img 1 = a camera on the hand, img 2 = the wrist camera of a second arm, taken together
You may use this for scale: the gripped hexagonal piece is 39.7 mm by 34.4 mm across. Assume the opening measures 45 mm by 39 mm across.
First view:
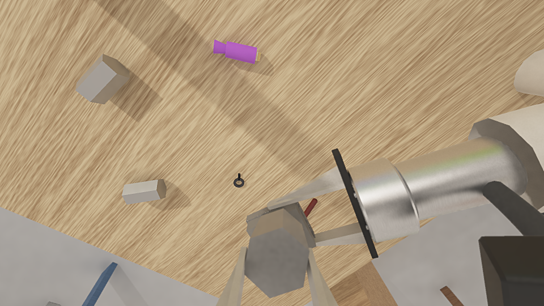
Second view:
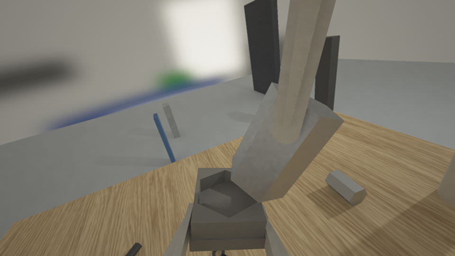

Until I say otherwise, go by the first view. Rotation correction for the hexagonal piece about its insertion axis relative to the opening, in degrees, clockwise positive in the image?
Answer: -6.6

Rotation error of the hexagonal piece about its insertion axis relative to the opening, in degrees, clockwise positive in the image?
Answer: +6.6

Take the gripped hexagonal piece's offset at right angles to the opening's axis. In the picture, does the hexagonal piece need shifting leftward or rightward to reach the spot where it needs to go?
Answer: It needs shifting rightward.

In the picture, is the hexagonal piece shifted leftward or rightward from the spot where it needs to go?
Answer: It's shifted leftward.

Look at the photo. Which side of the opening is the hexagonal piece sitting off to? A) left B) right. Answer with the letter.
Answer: A

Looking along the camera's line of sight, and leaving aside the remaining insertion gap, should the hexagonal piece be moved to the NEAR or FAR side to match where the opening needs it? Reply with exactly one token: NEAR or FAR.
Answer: FAR

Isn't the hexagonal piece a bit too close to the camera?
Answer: Yes

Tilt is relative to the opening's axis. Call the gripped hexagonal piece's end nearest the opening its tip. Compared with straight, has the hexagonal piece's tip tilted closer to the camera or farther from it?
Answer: Farther from the camera.

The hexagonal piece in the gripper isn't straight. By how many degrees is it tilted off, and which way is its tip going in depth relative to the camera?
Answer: 19.3°, tip away from the camera

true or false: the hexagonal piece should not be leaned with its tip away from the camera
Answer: true

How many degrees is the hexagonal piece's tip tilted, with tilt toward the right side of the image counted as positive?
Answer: 2.3°

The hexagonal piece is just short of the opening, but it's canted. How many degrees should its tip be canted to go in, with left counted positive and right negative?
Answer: +2.3°

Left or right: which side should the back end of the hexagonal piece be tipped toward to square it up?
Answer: Right
